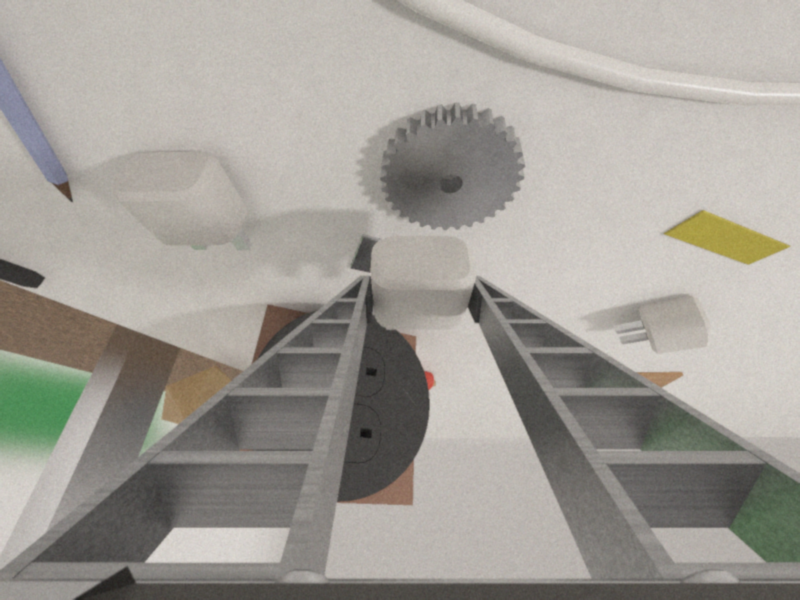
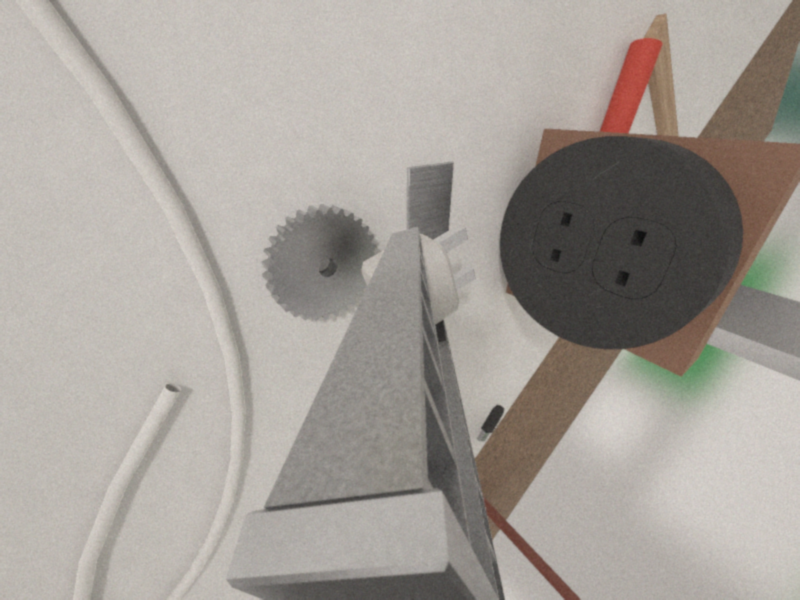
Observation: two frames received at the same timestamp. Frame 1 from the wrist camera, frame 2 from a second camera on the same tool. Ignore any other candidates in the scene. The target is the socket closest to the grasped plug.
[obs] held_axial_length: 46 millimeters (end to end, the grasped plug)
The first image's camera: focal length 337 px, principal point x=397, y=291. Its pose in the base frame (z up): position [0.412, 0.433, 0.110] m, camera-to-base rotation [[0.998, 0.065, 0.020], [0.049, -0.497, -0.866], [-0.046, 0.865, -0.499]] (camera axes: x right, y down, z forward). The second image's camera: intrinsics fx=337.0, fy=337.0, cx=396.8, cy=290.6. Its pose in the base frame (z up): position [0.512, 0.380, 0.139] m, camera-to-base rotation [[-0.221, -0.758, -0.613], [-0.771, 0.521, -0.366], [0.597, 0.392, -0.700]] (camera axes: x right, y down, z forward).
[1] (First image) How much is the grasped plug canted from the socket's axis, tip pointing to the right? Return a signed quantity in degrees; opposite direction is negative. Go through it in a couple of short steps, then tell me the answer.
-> Tip at x=417, y=326
30 mm back along its center line: x=420, y=285
If it were straight, that would be at x=451, y=299
The difference has a component of 27.2 px to the left
At about 2.29 px/mm, that's 27.2 / 2.29 = 11.9 mm
Its rear end leans asin(11.9 / 30) = 23° that way, so its tip points to the right
=> 23

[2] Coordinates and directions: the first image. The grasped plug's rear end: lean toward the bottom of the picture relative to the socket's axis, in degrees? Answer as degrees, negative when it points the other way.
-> -9

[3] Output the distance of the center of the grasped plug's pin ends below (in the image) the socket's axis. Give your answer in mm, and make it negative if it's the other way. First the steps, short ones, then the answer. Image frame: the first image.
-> Tip at x=417, y=326, socket at x=355, y=369
Gap along the axis ≈ 81.4 mm
Pushed straight in, it lands at x=361, y=370
Its miss has a component of 0.9 px toward the bottom of the picture
Scale that way ≈ 1.51 px/mm
Offset = 0.9 / 1.51 = 0.6 mm
=> 0.6

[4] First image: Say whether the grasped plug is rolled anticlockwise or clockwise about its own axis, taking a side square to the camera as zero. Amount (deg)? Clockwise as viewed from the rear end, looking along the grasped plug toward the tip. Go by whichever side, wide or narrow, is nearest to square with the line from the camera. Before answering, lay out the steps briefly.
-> Across its tip, its midline runs from x=386, y=326 to x=447, y=326
Square to the camera, that would run from x=386, y=323 to x=447, y=329
So it's rolled about 6° anticlockwise
=> 6° anticlockwise
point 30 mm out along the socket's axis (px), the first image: x=371, y=356
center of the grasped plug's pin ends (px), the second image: x=468, y=252
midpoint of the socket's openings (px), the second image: x=560, y=238
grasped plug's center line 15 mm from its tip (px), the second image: x=441, y=268
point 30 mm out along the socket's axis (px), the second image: x=531, y=245
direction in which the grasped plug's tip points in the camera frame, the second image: [0.83, -0.50, 0.23]
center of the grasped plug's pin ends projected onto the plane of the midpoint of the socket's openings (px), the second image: x=563, y=231

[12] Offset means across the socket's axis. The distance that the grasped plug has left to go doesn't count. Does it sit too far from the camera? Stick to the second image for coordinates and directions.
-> No.

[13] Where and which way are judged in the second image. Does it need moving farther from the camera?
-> Yes.
